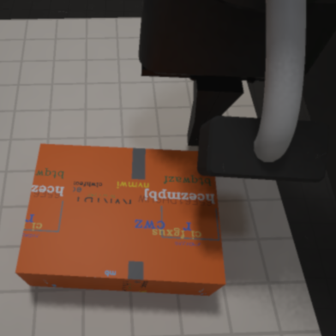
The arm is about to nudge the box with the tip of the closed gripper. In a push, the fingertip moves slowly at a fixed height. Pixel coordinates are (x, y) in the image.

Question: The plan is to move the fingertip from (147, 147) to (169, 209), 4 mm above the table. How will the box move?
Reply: It slides, and turns clockwise by about 25° (seen from above).
